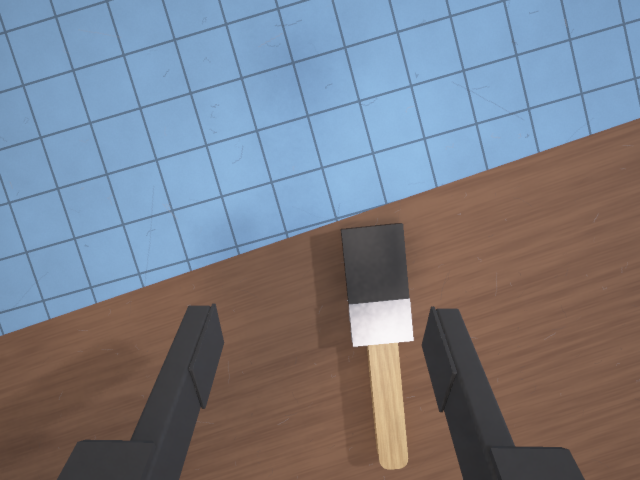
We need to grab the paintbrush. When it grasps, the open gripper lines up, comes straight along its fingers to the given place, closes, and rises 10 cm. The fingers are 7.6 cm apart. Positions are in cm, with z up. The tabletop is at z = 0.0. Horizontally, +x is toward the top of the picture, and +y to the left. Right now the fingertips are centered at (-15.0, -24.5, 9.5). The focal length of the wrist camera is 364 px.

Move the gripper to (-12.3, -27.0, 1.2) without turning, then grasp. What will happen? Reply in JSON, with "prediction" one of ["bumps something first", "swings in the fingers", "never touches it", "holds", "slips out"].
{"prediction": "holds"}

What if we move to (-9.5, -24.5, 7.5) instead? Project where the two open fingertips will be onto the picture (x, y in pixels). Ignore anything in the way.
(231, 178) and (414, 179)

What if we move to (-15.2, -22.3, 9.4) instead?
(163, 327) and (365, 329)

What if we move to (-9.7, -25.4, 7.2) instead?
(254, 183) and (434, 185)

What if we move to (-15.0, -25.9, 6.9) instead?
(270, 304) and (441, 306)

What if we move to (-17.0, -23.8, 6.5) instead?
(225, 346) and (390, 348)

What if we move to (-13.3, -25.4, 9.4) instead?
(245, 279) and (450, 281)

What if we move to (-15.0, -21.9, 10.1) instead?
(144, 328) and (357, 330)
